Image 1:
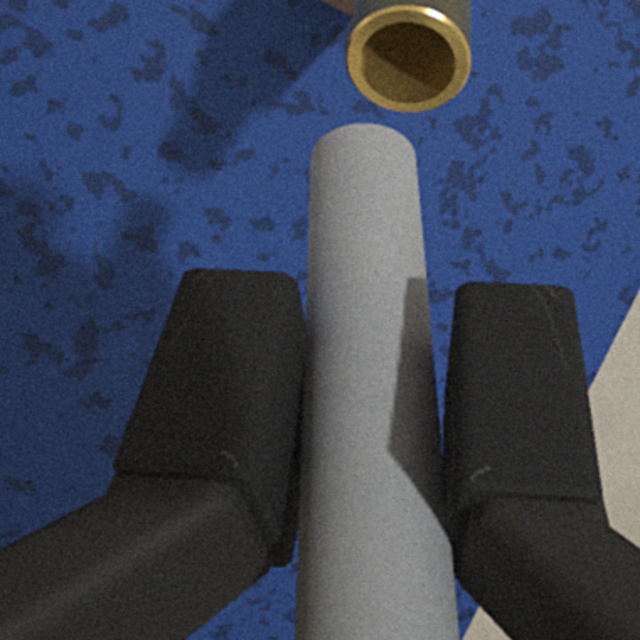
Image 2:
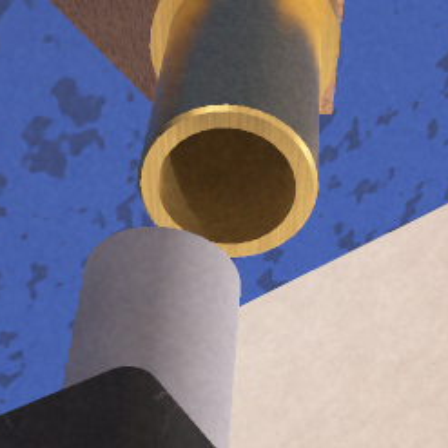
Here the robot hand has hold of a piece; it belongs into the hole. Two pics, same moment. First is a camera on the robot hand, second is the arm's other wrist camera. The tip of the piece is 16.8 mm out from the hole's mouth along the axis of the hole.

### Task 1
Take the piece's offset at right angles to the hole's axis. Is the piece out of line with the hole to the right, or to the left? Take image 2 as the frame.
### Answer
left
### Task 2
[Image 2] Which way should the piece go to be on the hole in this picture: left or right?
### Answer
right
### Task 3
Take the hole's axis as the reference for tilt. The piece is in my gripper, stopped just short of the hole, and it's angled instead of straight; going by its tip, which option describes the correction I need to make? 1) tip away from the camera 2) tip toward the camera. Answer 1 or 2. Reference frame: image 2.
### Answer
1
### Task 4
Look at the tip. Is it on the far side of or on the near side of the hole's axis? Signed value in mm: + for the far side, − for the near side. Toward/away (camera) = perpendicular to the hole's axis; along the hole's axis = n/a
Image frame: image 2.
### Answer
-2
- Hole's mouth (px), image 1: [407, 65]
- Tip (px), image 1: [363, 161]
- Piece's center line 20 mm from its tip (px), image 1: [367, 302]
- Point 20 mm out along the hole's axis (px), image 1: [398, 169]
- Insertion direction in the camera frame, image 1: [0.06, -0.79, 0.61]
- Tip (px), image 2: [162, 282]
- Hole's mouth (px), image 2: [226, 189]
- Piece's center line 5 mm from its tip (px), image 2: [155, 331]
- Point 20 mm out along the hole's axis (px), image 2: [208, 337]
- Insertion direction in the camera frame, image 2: [0.11, -0.77, 0.63]
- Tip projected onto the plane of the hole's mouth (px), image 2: [183, 162]
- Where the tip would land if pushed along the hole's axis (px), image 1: [375, 76]
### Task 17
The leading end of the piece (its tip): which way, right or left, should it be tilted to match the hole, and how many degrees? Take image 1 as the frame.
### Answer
Right, 7.0°
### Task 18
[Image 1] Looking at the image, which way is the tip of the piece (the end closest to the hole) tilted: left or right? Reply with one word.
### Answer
left
